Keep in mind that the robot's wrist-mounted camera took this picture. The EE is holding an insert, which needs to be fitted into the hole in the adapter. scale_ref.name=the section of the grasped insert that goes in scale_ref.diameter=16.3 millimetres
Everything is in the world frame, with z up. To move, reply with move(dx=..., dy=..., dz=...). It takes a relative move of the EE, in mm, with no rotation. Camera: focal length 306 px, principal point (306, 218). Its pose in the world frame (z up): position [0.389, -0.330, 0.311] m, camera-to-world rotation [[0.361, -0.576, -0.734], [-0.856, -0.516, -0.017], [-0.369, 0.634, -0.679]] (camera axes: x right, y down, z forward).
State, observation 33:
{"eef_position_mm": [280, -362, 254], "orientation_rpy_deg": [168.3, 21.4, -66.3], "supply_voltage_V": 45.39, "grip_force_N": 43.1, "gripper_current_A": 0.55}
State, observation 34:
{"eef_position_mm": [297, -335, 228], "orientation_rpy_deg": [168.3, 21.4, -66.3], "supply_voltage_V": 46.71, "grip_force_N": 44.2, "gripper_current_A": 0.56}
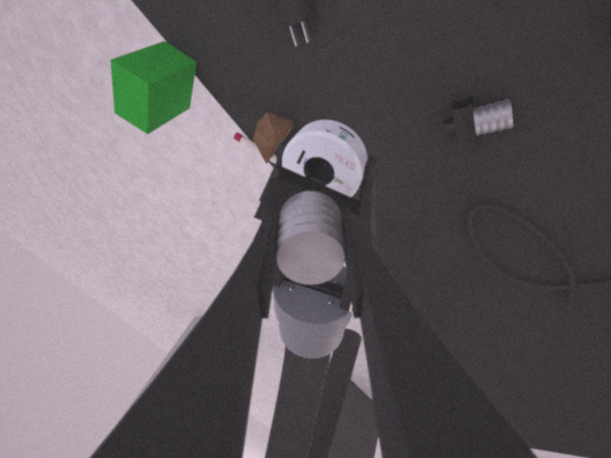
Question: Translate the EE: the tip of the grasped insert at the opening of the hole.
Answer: move(dx=-2, dy=2, dz=-19)

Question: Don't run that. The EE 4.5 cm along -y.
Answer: move(dx=0, dy=-45, dz=0)

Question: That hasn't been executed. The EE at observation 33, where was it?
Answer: [280, -362, 254]
